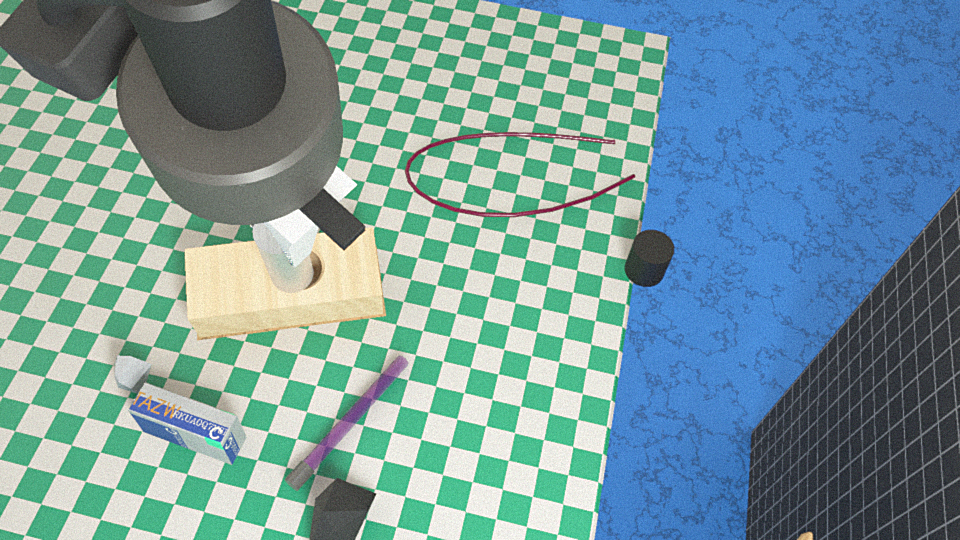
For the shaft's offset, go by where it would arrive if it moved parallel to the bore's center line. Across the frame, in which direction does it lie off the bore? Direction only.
left
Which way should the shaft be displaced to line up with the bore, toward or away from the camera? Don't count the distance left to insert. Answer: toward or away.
away
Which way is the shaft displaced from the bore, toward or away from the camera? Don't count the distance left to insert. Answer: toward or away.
toward
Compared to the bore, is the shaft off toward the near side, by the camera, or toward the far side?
Toward the near side, 3.1 mm.
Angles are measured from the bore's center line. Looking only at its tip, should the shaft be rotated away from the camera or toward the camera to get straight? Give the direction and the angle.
Toward the camera, 5°
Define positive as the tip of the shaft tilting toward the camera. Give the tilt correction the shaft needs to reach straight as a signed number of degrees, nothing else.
5
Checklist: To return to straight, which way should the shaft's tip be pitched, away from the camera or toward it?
The tip should be pitched 5° toward the camera.
